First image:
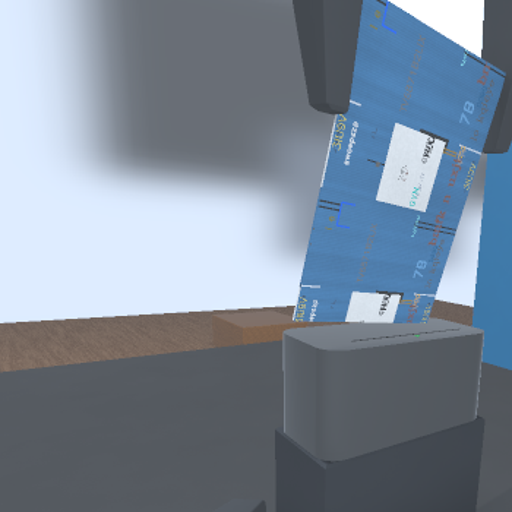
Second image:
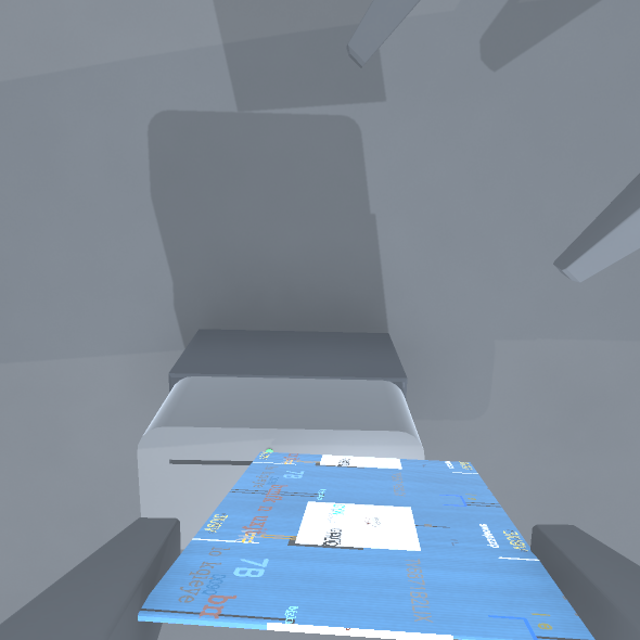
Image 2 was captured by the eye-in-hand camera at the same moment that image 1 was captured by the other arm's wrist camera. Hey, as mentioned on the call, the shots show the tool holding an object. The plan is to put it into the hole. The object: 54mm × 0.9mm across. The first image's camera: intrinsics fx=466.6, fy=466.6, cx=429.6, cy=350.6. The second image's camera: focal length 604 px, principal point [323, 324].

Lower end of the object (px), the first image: [367, 322]
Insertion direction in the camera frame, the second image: [-0.01, -0.27, 0.96]
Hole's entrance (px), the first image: [411, 334]
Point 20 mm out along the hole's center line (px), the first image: [414, 282]
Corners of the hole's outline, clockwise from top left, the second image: [172, 459], [365, 463], [365, 467], [173, 464]
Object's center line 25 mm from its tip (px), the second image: [363, 485]
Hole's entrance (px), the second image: [269, 463]
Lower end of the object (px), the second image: [363, 458]
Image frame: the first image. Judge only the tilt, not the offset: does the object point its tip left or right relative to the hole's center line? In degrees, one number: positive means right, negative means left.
-13
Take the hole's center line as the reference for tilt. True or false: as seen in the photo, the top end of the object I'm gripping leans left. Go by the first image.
False
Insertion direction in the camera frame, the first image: [-0.07, 0.97, 0.24]
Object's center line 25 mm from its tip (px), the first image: [386, 250]
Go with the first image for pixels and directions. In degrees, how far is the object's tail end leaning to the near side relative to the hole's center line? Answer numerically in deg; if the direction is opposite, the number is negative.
8
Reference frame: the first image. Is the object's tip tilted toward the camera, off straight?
No.
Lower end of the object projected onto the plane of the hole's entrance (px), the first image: [366, 344]
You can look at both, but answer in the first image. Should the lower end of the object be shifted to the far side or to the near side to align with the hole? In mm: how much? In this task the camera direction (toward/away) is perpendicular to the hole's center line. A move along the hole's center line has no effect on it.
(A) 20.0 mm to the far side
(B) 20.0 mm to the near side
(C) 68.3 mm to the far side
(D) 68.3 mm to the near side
A
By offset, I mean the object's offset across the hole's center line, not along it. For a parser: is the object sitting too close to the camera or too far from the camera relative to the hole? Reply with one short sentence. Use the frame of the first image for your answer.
It is too close to the camera.
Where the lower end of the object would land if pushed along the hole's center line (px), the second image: [361, 444]
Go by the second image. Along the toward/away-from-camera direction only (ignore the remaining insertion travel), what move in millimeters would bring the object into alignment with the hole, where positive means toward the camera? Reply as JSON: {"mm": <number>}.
{"mm": -5.6}
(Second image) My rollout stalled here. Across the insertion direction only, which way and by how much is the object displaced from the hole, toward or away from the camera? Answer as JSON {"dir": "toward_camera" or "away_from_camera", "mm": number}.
{"dir": "toward_camera", "mm": 5.6}
